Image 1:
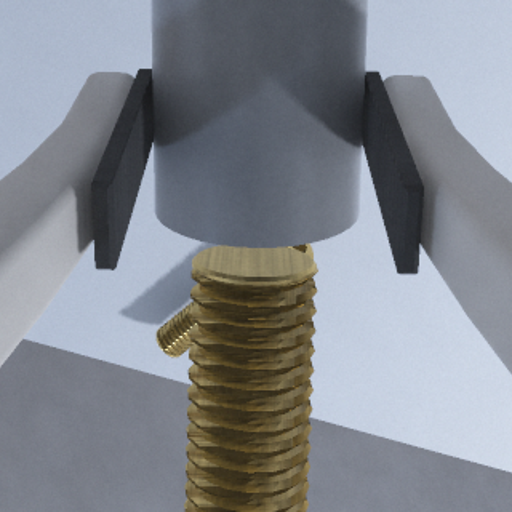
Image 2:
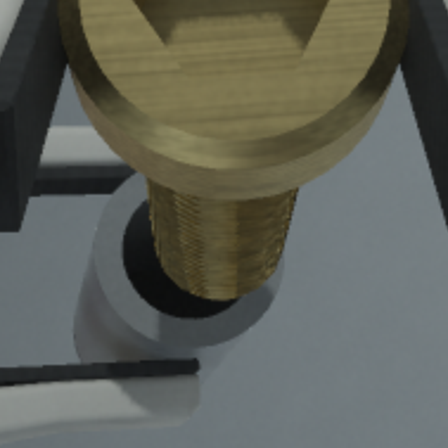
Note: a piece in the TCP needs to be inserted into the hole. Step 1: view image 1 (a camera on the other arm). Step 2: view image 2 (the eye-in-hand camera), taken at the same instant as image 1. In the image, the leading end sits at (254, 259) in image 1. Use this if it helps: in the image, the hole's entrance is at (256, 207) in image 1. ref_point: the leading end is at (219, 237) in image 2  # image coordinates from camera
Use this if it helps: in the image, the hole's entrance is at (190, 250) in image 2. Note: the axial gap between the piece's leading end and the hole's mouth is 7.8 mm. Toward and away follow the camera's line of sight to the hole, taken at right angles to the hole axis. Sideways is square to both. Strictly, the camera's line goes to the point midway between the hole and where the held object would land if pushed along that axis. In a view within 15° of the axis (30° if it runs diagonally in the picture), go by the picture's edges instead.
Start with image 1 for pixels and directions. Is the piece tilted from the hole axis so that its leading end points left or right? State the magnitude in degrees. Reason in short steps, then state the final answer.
Leading end at (254, 259)
30 mm back along its center line: (246, 488)
If it were straight, that would be at (252, 471)
The difference has a component of 5.2 px left
At about 7.76 px/mm, that's 5.2 / 7.76 = 0.7 mm
Its back end leans asin(0.7 / 30) = 1° that way, so its leading end points right
So: Right, 1 degree

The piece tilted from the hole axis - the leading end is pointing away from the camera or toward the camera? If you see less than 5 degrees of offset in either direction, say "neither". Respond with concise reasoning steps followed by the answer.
Leading end at (254, 259)
30 mm back along its center line: (246, 488)
If it were straight, that would be at (252, 471)
The difference has a component of 18.7 px toward the camera
At about 4.79 px/mm, that's 18.7 / 4.79 = 3.9 mm
Its back end leans asin(3.9 / 30) = 7° that way, so its leading end points away from the camera
So: Away

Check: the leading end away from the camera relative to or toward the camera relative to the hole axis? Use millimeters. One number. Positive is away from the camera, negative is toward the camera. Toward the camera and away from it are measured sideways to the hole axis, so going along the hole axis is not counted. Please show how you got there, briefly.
Image 1: leading end at (254, 259), hole at (256, 207)
Image 2: leading end at (219, 237), hole at (190, 250)
Let g be the gap along the axis, d the offset away from image 1's camera, and s the offset to the right in image 1
s ≈ -0.2 mm
In image 1 it looks 6.3 mm out along the axis: 0.93 g - 0.36 d = 6.3
In image 2 it looks 2.4 mm across the axis (right is positive): 0.85 d - 0.53 s = 2.4
Solving: g = 7.8 mm, d = 2.7 mm
So: +2.7

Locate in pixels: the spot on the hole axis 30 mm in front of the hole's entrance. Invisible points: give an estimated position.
(254, 430)

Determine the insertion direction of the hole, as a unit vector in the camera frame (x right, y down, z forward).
[0.01, -0.96, -0.27]

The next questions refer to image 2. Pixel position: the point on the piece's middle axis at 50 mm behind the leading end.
(226, 120)

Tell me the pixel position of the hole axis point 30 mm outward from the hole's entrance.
(224, 186)

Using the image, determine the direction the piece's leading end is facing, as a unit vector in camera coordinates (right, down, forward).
[0.01, 0.34, 0.94]

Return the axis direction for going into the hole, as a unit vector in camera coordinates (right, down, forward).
[-0.12, 0.37, 0.92]

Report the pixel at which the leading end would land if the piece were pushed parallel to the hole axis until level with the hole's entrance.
(210, 251)

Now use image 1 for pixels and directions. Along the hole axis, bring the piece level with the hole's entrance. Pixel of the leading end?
(255, 199)
